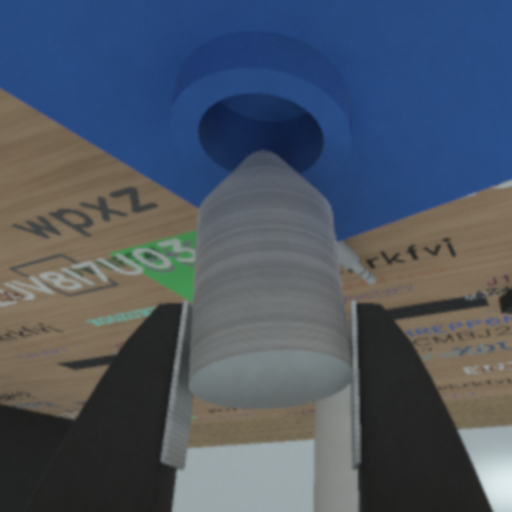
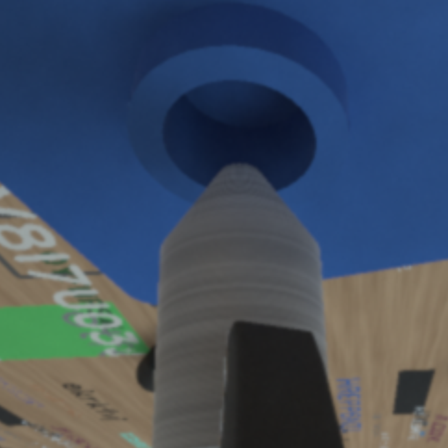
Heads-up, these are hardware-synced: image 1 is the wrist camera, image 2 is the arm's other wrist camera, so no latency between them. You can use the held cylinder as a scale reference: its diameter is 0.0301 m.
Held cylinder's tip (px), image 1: (263,164)
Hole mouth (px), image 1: (261,141)
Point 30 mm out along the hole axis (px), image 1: (253,244)
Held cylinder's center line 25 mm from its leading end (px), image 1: (267,247)
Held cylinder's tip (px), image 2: (240,177)
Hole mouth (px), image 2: (240,145)
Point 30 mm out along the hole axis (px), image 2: (231,267)
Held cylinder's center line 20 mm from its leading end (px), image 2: (241,266)
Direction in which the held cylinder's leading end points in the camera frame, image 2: [-0.05, -0.94, 0.35]
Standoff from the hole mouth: 7.7 mm
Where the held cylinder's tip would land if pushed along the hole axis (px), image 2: (242,148)
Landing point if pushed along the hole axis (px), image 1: (265,139)

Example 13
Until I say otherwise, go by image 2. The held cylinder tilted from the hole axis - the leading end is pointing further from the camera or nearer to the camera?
Nearer

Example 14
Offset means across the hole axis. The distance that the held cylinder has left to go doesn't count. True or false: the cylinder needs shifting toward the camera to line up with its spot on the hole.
True

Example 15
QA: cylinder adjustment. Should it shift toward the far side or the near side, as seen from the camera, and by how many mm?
Near side, 1.0 mm

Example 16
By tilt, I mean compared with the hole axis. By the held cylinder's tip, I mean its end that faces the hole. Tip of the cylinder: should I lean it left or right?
Right.

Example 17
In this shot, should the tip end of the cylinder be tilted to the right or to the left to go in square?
It should be tilted to the right.

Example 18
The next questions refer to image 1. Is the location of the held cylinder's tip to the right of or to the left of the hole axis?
Right

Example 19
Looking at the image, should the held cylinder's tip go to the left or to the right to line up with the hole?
Left

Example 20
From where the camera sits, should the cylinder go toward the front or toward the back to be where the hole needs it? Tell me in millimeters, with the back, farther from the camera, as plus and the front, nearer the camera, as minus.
+0.7 mm

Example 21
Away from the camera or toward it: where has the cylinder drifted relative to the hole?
Toward it
